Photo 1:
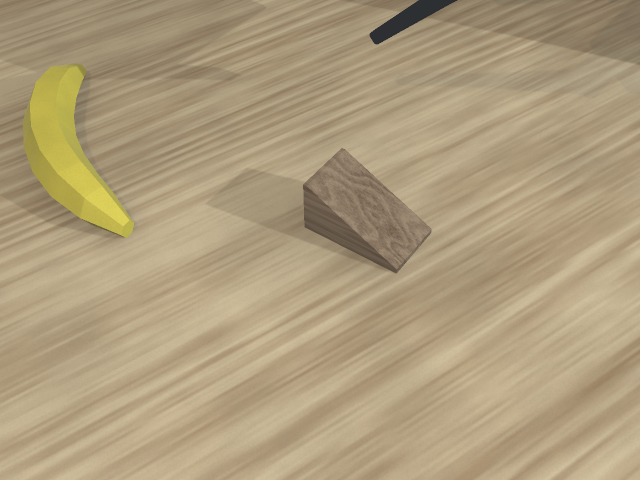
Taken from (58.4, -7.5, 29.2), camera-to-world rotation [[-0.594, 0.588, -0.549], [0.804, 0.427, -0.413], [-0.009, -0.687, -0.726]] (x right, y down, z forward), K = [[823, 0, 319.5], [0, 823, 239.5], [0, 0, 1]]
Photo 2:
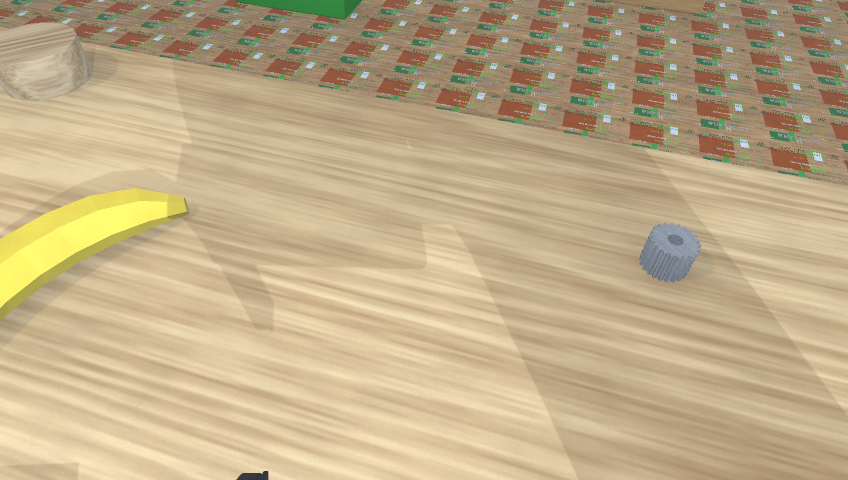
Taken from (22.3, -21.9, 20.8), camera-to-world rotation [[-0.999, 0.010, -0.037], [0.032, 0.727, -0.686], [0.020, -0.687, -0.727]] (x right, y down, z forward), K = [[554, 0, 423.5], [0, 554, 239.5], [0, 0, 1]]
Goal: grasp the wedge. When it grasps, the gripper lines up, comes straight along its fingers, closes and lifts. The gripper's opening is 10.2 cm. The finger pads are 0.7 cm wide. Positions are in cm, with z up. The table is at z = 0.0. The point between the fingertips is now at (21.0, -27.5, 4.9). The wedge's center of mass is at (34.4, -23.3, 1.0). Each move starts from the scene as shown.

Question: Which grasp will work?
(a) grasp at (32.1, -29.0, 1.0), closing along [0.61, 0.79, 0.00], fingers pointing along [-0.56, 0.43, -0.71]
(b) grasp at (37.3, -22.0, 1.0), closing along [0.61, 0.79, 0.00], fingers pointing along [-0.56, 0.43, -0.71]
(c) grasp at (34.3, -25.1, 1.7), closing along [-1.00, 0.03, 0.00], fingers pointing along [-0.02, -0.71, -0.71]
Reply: (c)

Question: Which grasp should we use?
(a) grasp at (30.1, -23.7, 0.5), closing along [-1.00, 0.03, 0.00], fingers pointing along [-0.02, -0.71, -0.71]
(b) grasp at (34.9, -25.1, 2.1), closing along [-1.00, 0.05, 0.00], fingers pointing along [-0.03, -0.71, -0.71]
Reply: (b)

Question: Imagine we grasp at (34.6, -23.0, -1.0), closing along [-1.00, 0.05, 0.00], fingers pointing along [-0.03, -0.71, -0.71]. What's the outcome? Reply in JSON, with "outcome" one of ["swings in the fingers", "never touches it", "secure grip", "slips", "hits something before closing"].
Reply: {"outcome": "hits something before closing"}

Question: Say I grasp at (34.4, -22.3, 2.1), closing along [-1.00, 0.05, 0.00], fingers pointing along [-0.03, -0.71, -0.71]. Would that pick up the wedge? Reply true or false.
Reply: false

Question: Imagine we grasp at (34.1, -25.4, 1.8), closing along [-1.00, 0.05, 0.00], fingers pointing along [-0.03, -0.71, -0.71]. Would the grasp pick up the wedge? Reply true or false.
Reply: true

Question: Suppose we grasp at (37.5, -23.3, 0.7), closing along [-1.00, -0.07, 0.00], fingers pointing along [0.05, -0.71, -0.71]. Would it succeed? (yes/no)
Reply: yes

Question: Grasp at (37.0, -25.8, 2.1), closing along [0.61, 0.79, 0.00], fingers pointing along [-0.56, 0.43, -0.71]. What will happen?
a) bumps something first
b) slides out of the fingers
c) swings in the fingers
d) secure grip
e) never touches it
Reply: e
